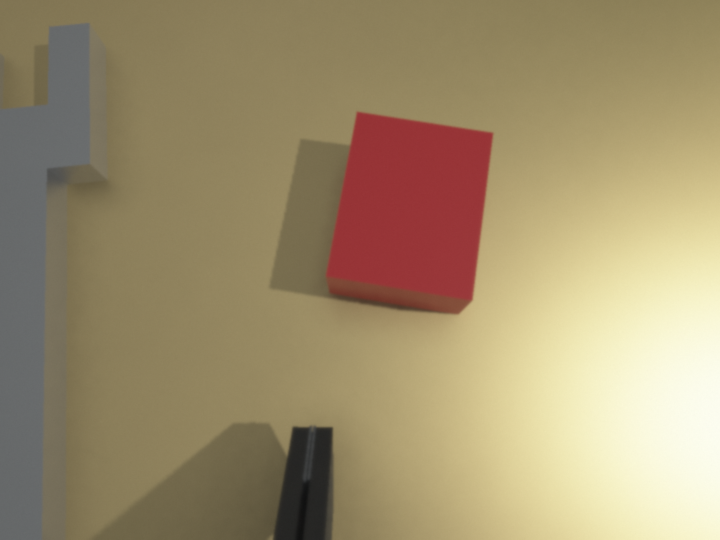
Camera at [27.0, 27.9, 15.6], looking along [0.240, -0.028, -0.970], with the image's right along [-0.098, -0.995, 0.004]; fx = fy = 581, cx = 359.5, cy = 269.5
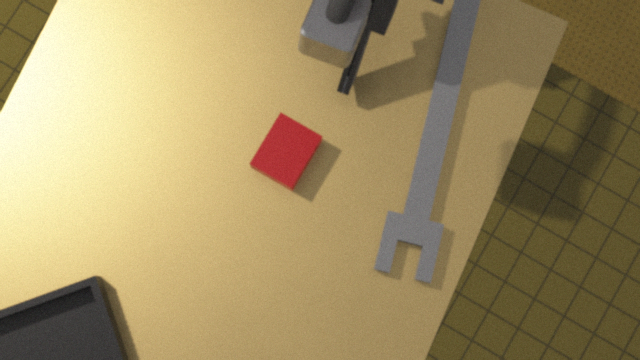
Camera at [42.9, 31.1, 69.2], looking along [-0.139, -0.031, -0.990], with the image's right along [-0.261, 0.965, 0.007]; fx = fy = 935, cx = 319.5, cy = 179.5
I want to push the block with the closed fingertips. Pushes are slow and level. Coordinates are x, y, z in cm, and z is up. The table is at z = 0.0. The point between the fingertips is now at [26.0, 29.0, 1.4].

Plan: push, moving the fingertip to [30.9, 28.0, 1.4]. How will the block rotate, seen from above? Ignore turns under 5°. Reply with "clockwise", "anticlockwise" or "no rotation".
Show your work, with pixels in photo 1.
The push goes from [313, 465] to [335, 259].
In photo 1, it goes mostly up.
The center of mass is at [408, 215]. Projected to the push's height, it's at [410, 210].
The push's line passes left of the center of mass.
Pushing up, left of the center of mass, turns it clockwise.
Answer: clockwise

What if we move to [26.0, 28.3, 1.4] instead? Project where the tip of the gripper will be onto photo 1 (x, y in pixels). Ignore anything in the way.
[342, 462]

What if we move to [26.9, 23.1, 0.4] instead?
[542, 399]
